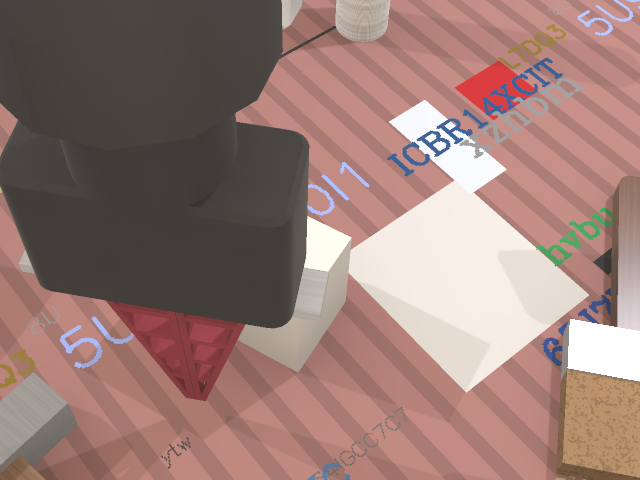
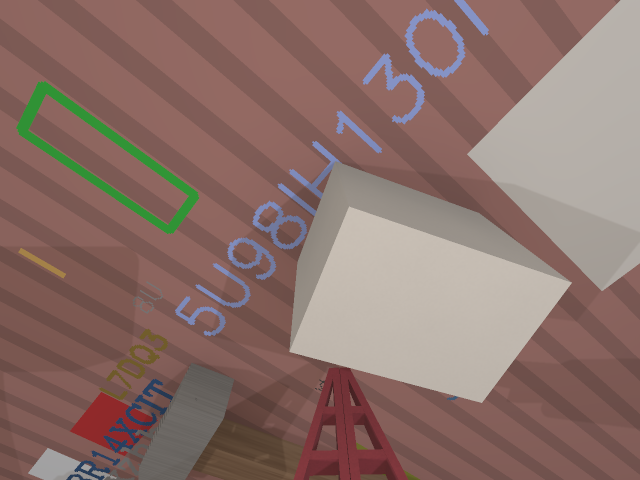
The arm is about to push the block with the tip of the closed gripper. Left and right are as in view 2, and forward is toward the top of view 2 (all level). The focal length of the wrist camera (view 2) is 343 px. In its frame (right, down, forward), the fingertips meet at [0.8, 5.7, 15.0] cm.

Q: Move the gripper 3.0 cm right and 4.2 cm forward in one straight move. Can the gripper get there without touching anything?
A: No

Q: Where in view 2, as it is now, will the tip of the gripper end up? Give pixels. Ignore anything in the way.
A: [418, 288]
